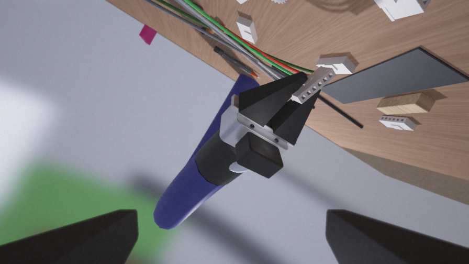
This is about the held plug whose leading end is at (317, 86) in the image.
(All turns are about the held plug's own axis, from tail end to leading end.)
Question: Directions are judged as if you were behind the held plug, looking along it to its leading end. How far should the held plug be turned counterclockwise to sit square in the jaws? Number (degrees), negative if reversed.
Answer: -18

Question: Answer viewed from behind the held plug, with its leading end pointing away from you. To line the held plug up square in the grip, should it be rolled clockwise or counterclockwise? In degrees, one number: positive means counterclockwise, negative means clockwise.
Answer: -18

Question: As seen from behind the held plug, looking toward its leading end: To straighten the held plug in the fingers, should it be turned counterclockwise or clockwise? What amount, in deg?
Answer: 18° clockwise

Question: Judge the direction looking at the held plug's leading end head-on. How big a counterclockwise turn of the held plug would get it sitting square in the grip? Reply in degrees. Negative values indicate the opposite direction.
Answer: 18
